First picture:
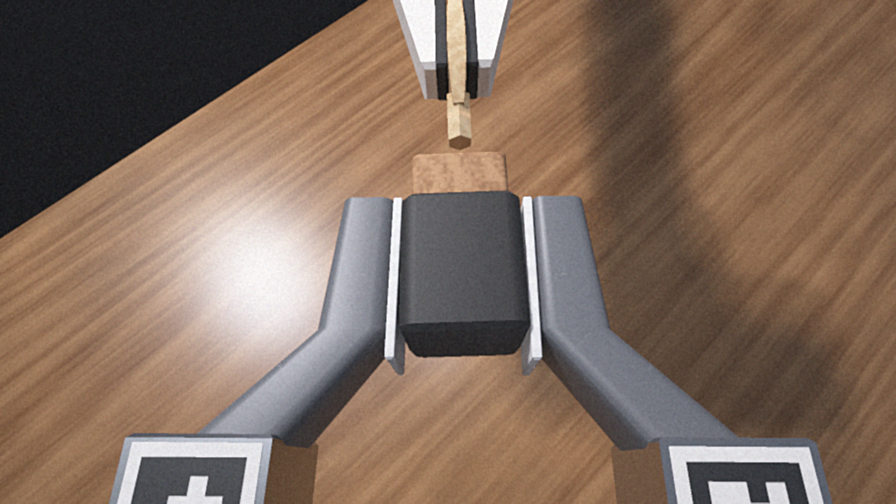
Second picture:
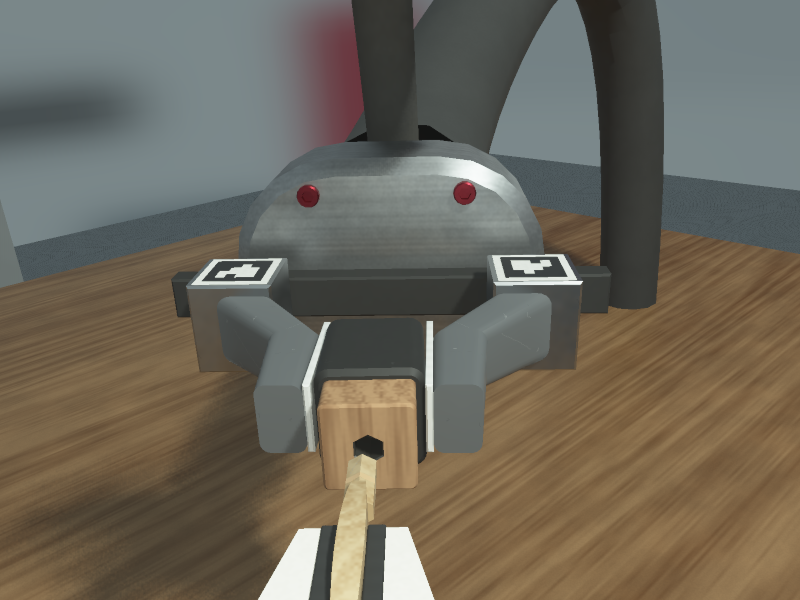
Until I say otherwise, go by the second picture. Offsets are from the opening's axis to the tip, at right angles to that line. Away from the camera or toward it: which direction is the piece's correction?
Away from the camera.
